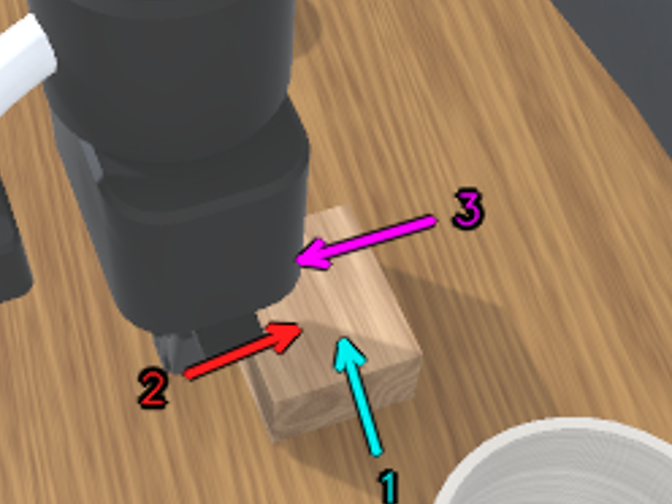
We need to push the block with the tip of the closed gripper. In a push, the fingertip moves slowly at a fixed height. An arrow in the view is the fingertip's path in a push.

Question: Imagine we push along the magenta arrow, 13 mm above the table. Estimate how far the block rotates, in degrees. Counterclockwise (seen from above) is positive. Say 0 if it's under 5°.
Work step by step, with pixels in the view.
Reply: The push goes from (431, 220) to (302, 259).
In the view, it goes mostly left.
The center of mass is at (310, 321).
The push's line passes above the center of mass.
Pushing left, above the center of mass, turns it counterclockwise.
Answer: 26
